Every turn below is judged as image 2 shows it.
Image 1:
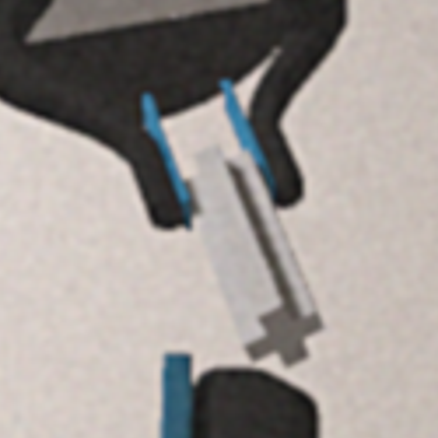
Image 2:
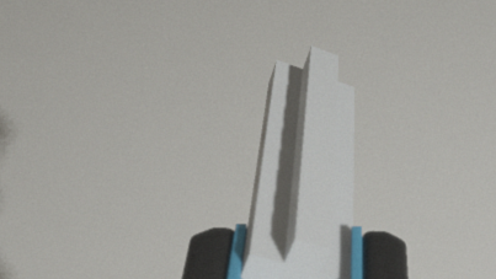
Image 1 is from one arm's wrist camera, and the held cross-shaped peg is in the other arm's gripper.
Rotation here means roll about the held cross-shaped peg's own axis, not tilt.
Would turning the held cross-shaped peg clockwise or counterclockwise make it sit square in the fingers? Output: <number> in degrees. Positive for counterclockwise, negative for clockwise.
20
